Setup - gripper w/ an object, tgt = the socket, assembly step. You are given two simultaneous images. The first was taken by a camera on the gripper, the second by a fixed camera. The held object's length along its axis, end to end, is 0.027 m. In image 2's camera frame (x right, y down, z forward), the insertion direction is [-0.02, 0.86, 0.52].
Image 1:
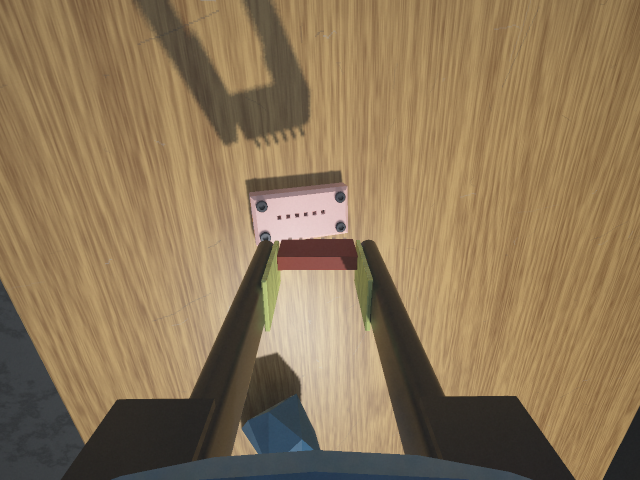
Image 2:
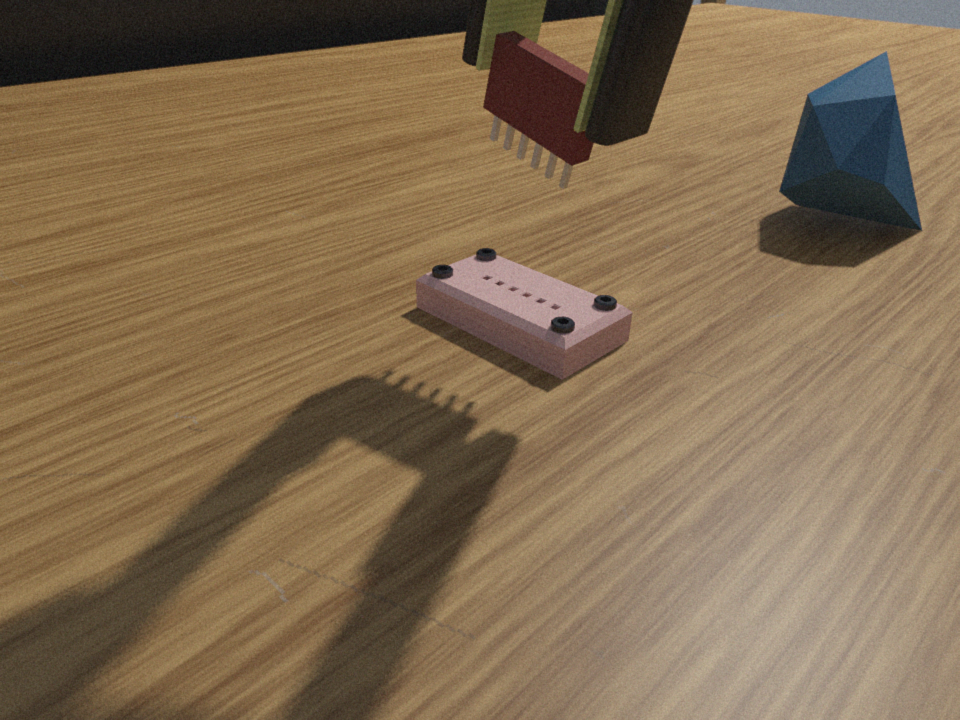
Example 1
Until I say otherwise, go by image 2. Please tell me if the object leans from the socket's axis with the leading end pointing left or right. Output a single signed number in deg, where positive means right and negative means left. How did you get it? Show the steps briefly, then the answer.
Leading end at [527, 162]
20 mm back along its center line: [545, 86]
If it were straight, that would be at [532, 79]
The difference has a component of 13.4 px right
At about 4.21 px/mm, that's 13.4 / 4.21 = 3.2 mm
Its tail end leans asin(3.2 / 20) = 9° that way, so its leading end points left
Final answer: -9
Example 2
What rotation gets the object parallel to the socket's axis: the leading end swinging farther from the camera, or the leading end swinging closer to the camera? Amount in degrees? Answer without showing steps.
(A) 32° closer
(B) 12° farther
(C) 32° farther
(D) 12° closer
D
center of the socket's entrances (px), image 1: [301, 214]
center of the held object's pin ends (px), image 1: [317, 239]
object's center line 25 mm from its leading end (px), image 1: [317, 261]
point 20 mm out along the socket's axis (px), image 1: [309, 227]
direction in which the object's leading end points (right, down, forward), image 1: [-0.01, -0.36, 0.93]
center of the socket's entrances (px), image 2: [519, 291]
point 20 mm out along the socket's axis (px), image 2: [523, 223]
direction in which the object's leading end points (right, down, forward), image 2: [-0.17, 0.72, 0.68]
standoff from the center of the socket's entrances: 36.4 mm
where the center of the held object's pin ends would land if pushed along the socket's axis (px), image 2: [519, 291]
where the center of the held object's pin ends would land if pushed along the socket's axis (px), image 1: [301, 214]
